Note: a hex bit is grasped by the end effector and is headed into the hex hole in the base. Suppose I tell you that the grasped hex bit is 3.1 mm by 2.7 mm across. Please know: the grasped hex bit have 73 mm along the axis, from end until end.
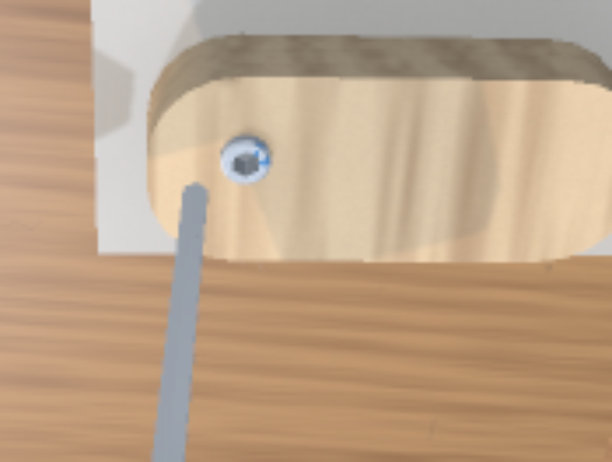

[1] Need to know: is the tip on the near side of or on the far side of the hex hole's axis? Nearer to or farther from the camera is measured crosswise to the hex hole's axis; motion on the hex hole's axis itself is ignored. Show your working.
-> Tip at (195, 193), hex hole at (246, 164)
Gap along the axis ≈ 10.0 mm
Pushed straight in, it lands at (193, 148)
Its miss has a component of 19.9 px to the near side
Scale that way ≈ 7.35 px/mm
Offset = 19.9 / 7.35 = 2.7 mm
Answer: Near side
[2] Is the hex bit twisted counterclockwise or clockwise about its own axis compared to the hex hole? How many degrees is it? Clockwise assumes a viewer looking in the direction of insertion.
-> Hard to tell from this view: somewhere between 25° clockwise and 11° counterclockwise. I'd look again from closer, or from another side.
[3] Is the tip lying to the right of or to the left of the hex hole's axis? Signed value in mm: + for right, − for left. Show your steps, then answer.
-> Tip at (195, 193), hex hole at (246, 164)
Gap along the axis ≈ 10.0 mm
Pushed straight in, it lands at (193, 148)
Its miss has a component of 51.2 px left
Scale that way ≈ 8.48 px/mm
Offset = 51.2 / 8.48 = 6.0 mm
Answer: -6.0
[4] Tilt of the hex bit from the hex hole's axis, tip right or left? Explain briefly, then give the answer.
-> Tip at (195, 193)
30 mm back along its center line: (177, 366)
If it were straight, that would be at (202, 362)
The difference has a component of 25.1 px left
At about 10.69 px/mm, that's 25.1 / 10.69 = 2.3 mm
Its rear end leans asin(2.3 / 30) = 4° that way, so its tip points right
Answer: Right
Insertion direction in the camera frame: [-0.06, -0.57, 0.82]
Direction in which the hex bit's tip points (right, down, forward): [0.02, -0.58, 0.81]
